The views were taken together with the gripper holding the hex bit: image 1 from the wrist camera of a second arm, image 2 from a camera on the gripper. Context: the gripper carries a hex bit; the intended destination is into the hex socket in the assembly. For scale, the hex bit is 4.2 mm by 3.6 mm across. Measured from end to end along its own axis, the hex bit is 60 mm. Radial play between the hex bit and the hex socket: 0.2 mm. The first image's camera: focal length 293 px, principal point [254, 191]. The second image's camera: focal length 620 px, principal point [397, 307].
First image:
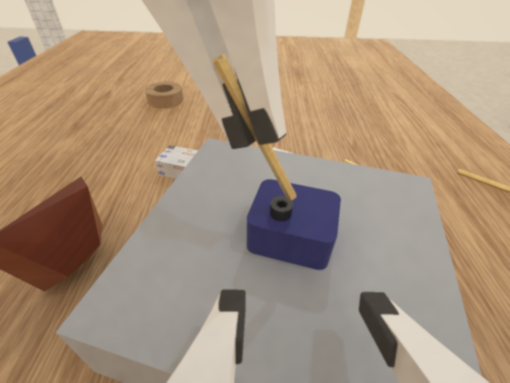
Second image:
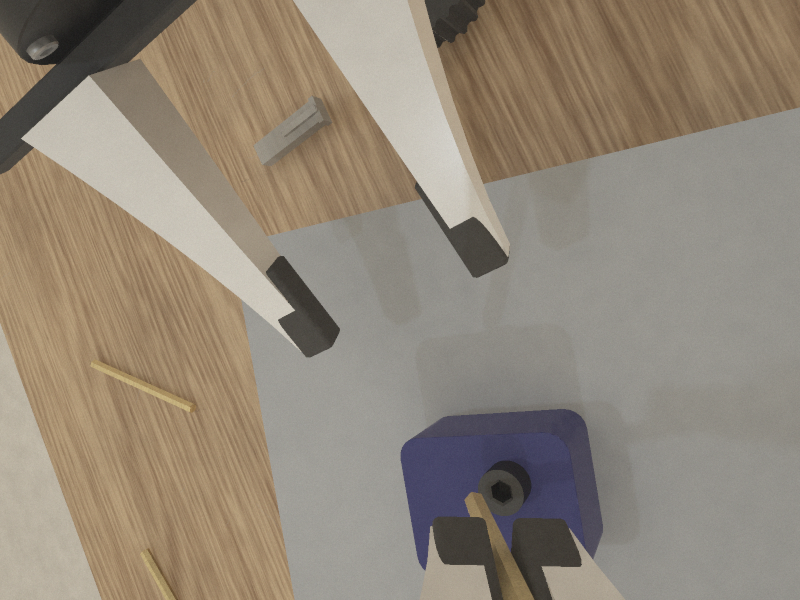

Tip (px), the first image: [292, 197]
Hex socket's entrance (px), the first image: [281, 203]
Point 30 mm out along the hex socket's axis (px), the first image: [288, 143]
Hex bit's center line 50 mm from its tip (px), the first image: [234, 87]
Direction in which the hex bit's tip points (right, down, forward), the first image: [0.44, 0.71, 0.55]
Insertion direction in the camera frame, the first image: [-0.02, 0.75, 0.66]
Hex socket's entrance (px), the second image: [500, 492]
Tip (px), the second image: [474, 501]
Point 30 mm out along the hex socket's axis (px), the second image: [444, 562]
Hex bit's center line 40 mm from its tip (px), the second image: [509, 581]
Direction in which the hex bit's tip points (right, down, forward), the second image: [0.01, 0.04, 1.00]
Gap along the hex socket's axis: 4.7 mm
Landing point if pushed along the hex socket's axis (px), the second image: [482, 492]
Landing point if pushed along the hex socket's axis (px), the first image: [290, 205]
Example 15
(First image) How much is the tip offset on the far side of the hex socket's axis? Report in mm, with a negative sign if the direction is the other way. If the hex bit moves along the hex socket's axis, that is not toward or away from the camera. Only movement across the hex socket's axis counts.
-0.5
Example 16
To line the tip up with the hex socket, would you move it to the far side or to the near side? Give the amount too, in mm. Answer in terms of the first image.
Far side, 0.5 mm
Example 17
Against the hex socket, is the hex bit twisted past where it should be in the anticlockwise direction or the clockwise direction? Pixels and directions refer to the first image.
anticlockwise
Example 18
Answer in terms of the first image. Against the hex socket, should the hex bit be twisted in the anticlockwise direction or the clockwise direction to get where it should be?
clockwise
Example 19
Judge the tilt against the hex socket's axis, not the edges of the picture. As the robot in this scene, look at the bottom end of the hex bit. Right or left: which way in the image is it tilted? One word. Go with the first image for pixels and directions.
right
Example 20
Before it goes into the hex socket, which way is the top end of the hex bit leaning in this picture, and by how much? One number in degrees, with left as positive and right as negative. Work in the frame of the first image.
27°
